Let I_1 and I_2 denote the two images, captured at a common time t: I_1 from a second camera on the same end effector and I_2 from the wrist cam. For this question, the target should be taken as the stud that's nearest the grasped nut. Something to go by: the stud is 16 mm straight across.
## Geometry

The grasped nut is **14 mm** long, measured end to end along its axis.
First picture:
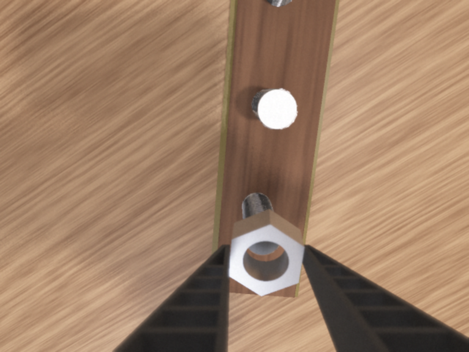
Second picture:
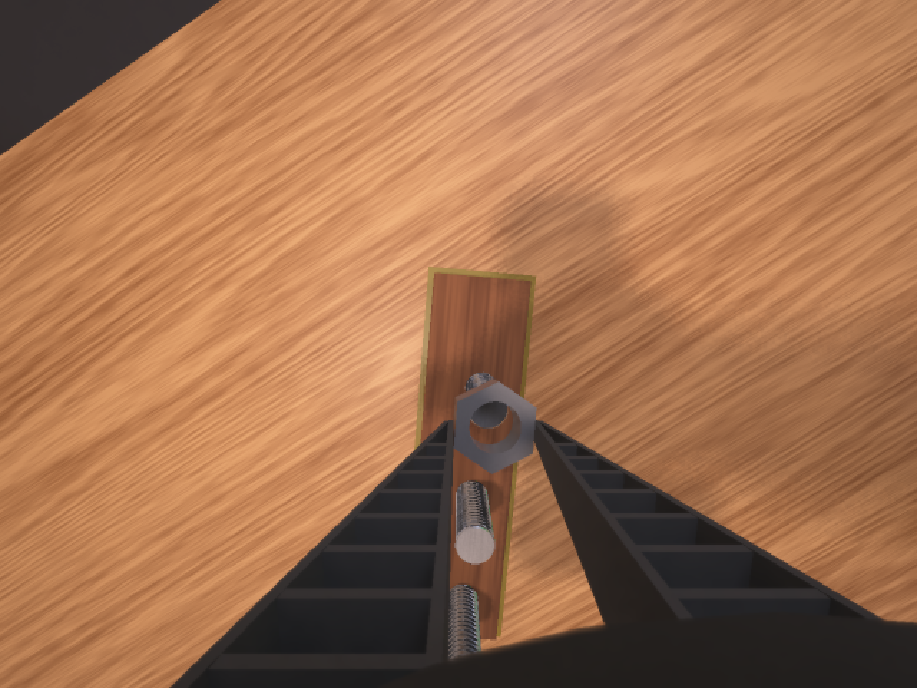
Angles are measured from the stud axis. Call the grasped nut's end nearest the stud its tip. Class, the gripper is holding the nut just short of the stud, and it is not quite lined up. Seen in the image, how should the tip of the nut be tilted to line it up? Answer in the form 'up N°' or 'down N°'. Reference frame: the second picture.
up 5°
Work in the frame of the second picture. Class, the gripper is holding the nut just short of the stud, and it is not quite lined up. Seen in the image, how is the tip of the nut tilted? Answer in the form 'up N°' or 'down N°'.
down 5°
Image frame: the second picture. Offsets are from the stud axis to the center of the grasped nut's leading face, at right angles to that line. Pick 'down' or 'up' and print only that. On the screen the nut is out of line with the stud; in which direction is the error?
down
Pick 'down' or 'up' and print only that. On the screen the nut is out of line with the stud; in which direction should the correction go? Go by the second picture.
up
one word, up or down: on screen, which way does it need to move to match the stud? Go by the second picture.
up
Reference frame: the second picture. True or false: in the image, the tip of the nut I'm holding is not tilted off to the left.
False
